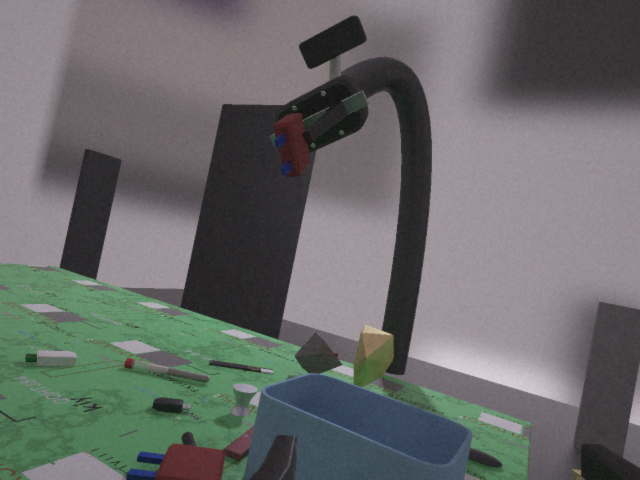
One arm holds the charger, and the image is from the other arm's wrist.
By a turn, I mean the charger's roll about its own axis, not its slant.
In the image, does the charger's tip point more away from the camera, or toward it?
toward
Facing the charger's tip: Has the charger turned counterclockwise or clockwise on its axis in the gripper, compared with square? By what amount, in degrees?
17° clockwise
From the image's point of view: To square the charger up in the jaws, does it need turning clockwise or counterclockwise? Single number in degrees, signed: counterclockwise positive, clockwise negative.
17
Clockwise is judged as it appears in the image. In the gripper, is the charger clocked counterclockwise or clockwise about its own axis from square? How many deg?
17° clockwise
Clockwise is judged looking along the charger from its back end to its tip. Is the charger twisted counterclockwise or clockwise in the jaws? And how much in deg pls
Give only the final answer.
17° counterclockwise
